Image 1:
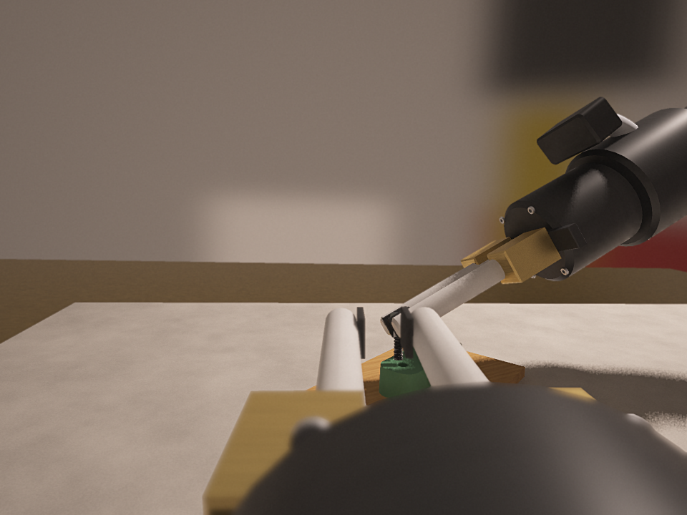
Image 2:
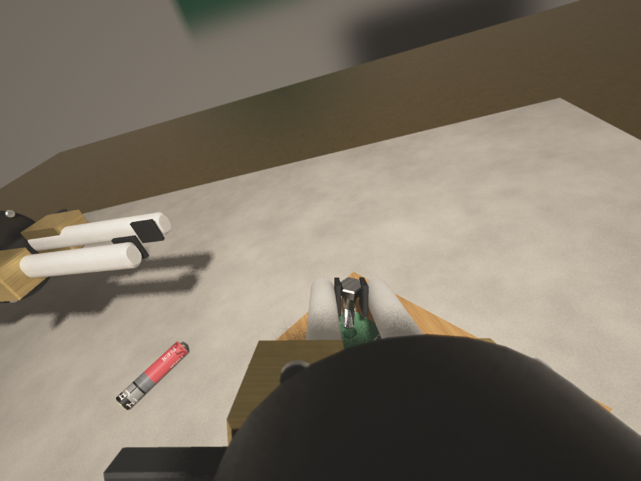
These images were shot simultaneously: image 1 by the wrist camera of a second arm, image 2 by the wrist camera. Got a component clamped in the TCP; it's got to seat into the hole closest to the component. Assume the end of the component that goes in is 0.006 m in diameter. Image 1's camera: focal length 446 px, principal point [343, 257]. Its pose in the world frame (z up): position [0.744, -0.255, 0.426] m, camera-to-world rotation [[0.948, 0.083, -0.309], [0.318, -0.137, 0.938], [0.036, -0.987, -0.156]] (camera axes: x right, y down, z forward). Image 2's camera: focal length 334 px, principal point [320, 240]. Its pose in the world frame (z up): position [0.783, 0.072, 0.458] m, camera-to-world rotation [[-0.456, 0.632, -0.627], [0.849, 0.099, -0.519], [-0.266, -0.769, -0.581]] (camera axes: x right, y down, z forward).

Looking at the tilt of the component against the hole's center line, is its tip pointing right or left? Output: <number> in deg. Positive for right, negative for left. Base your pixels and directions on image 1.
3
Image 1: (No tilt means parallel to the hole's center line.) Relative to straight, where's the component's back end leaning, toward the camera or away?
It's leaning away from the camera.
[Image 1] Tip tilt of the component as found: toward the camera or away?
As found, the tip is tilted 15° toward the camera.
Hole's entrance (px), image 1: [402, 364]
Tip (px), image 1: [398, 359]
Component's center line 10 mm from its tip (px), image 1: [398, 343]
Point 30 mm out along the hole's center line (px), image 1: [405, 316]
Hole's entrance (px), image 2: [349, 332]
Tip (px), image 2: [348, 324]
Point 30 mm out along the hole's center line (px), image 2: [335, 291]
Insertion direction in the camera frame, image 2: [0.27, 0.77, 0.58]
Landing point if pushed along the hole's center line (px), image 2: [349, 327]
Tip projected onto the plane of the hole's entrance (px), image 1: [397, 364]
